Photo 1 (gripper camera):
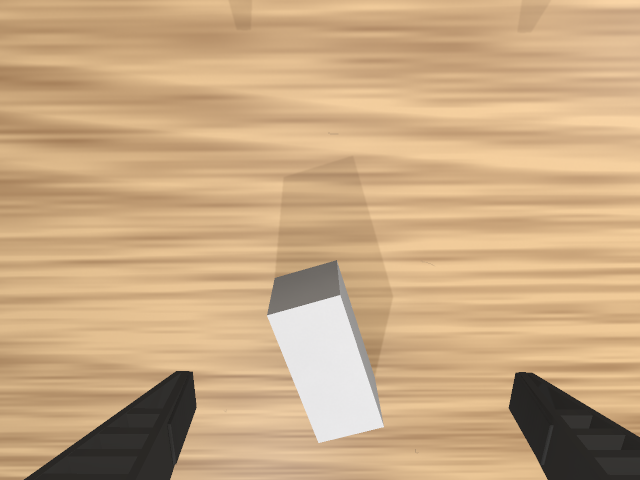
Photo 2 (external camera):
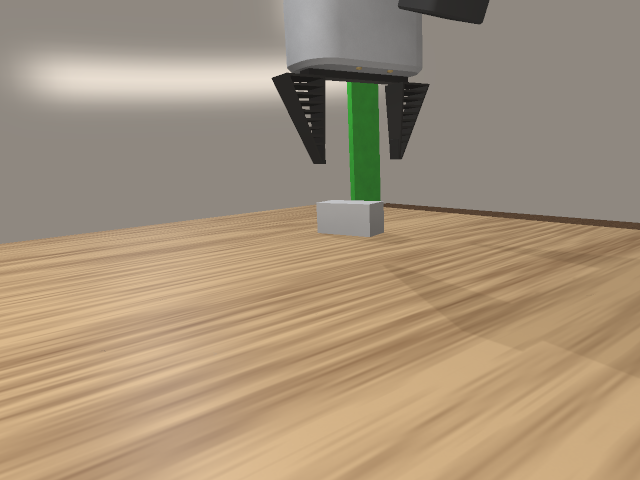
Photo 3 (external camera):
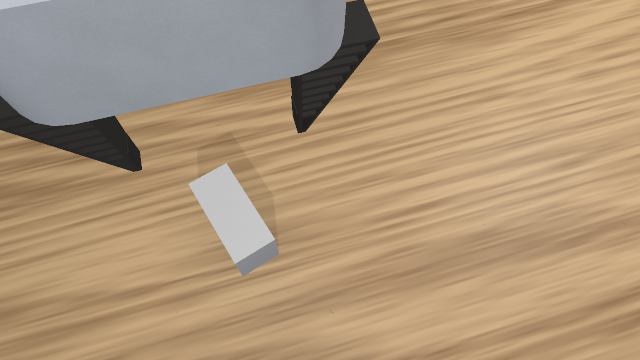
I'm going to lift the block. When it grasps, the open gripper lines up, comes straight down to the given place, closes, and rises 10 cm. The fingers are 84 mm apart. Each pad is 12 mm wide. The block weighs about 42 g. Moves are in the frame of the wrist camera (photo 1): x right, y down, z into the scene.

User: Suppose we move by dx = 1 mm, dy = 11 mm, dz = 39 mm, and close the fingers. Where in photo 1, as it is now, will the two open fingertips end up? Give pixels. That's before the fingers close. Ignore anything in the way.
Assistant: (229, 383) and (468, 384)

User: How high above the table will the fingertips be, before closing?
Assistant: 35 mm

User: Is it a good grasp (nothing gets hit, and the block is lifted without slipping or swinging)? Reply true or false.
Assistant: false

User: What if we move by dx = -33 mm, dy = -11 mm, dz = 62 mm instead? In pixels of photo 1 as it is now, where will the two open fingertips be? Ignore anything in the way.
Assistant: (156, 310) and (364, 311)

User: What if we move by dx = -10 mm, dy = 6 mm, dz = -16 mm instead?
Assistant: (133, 437) and (498, 438)

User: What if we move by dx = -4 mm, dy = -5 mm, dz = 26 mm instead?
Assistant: (203, 346) and (463, 347)

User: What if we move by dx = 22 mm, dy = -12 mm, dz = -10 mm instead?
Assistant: (273, 354) and (619, 356)

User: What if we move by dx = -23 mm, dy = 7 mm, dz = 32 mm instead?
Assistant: (152, 377) and (403, 378)

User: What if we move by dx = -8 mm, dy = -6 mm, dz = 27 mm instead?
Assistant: (194, 342) and (452, 343)

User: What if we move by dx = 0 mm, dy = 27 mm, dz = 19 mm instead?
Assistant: (211, 457) and (485, 458)
